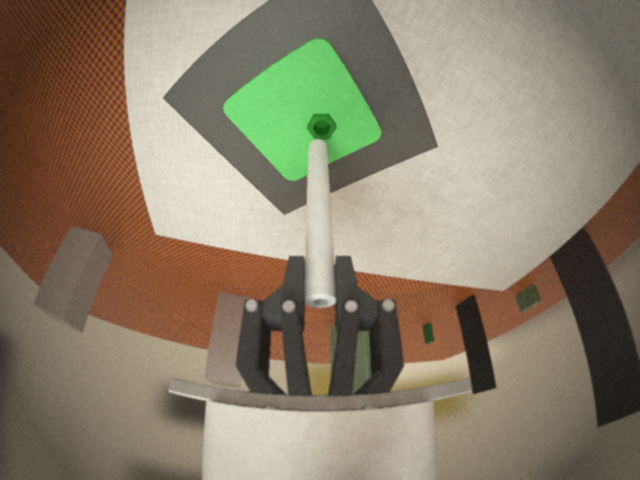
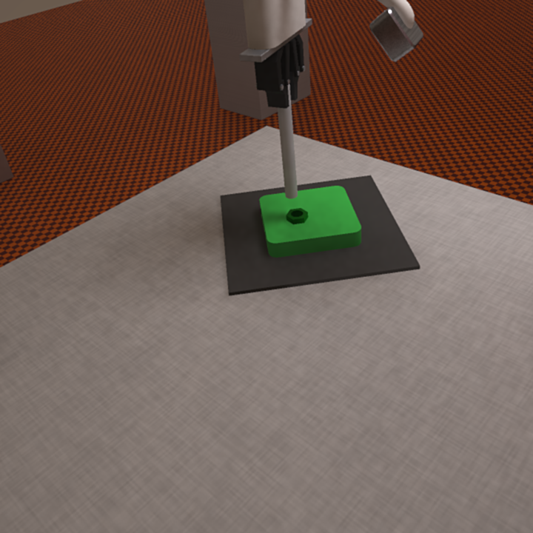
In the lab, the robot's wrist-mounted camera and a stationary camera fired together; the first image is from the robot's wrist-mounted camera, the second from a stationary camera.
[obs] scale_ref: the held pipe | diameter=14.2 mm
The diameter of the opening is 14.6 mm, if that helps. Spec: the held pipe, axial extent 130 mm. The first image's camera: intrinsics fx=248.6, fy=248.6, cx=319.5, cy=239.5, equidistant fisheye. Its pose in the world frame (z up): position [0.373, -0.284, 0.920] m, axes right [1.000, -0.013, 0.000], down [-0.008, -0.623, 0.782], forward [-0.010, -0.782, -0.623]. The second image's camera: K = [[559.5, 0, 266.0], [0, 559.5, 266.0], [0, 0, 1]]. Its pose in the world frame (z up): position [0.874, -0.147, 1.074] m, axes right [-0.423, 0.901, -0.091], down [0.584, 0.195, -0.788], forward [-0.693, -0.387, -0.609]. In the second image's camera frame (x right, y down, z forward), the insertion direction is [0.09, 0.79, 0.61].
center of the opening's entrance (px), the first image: (321,128)
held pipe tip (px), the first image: (317,147)
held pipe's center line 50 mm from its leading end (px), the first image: (318,185)
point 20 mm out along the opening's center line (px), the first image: (321,138)
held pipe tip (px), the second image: (291,195)
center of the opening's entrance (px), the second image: (296,213)
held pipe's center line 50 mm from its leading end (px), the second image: (288,156)
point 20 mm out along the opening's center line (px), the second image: (295,198)
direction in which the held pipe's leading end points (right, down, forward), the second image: [0.10, 0.78, 0.62]
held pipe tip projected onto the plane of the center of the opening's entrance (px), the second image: (292,211)
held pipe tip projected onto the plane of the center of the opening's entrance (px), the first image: (317,135)

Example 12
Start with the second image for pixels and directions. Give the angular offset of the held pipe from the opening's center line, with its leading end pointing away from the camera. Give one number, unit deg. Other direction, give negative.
+1

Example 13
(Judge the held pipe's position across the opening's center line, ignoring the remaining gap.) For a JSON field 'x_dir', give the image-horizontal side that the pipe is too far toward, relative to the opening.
left

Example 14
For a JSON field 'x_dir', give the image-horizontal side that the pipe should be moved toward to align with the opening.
right

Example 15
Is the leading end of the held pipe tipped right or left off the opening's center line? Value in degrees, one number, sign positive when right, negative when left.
0

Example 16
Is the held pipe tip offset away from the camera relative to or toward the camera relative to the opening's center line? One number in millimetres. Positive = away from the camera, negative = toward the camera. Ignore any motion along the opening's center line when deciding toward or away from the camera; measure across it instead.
+6
